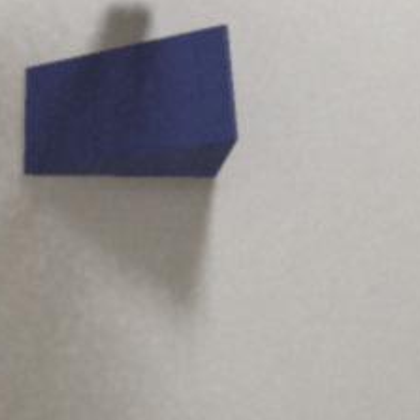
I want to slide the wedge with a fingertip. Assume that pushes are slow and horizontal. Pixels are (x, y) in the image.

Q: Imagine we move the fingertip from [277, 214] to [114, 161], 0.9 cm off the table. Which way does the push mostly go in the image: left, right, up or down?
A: left

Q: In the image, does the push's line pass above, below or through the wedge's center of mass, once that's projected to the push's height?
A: Below it

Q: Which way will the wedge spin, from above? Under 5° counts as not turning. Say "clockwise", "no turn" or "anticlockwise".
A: clockwise
